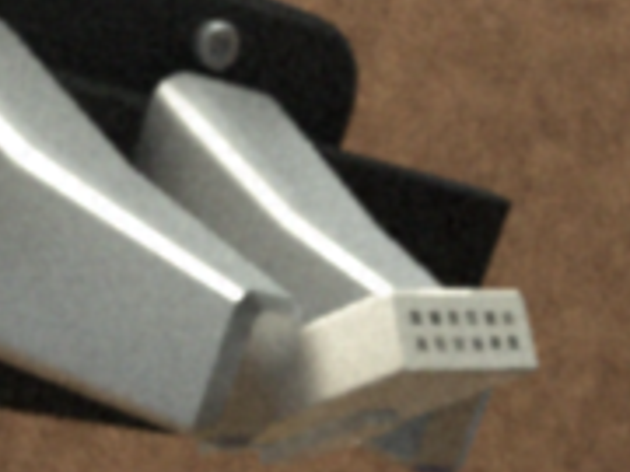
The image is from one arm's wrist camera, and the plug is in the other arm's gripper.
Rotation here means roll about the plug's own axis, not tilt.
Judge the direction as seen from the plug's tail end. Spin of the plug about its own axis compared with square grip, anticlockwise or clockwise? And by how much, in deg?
clockwise, 9.1°
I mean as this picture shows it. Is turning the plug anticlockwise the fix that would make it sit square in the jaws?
no
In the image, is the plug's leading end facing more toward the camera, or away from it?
toward
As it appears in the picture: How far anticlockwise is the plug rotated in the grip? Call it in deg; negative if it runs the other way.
9.1
